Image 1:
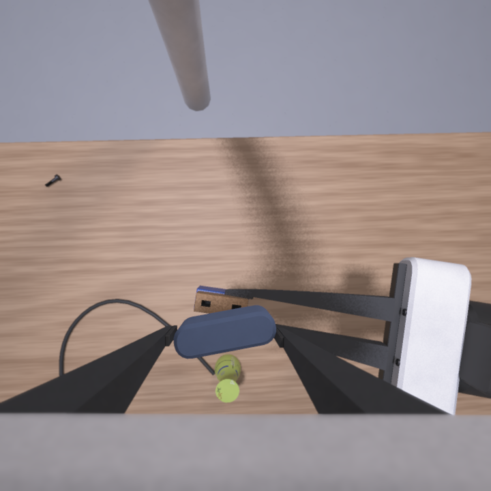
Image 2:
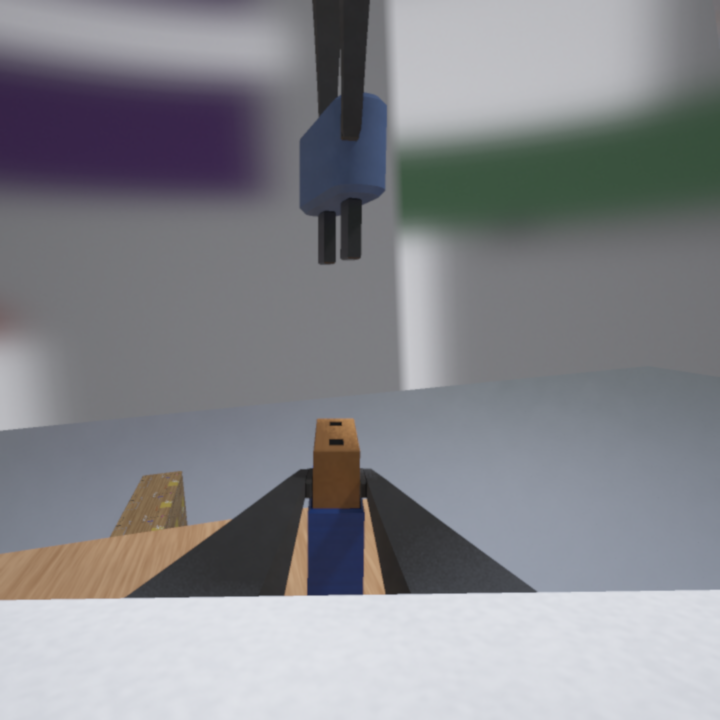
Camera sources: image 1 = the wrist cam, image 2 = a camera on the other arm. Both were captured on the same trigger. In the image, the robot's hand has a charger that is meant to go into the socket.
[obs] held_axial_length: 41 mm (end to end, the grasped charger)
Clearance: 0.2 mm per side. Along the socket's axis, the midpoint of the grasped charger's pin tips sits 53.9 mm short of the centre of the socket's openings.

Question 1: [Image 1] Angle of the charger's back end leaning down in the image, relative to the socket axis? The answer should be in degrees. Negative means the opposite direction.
0
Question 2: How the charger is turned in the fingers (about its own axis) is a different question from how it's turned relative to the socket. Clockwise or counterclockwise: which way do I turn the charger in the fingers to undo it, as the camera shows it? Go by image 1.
clockwise
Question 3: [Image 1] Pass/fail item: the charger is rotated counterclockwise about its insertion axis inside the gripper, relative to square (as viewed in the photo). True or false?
True
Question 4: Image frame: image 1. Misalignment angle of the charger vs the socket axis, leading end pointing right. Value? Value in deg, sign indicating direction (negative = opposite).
0
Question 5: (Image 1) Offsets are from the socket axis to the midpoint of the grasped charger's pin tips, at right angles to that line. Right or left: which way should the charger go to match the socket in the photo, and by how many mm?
Left, 3.5 mm
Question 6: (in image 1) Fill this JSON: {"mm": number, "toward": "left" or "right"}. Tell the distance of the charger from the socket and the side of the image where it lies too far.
{"mm": 3.5, "toward": "right"}
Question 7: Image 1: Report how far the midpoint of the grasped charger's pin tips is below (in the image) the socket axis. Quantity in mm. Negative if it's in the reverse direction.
0.6
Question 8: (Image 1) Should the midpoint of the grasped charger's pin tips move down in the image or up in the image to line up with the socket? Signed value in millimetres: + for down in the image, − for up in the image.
-0.6
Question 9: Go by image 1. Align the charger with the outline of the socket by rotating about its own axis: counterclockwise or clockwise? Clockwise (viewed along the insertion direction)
Clockwise
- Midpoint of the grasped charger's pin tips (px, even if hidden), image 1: [225, 319]
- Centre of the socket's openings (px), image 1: [221, 305]
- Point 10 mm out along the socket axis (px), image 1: [220, 307]
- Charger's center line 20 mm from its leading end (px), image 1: [225, 326]
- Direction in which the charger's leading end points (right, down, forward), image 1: [-0.05, 0.05, 1.00]
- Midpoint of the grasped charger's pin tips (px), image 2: [337, 262]
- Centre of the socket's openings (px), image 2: [336, 432]
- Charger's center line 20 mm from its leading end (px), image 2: [338, 194]
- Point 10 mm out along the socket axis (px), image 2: [336, 401]
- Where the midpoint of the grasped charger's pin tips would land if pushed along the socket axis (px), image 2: [336, 435]
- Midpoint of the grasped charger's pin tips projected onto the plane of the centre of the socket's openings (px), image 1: [226, 306]
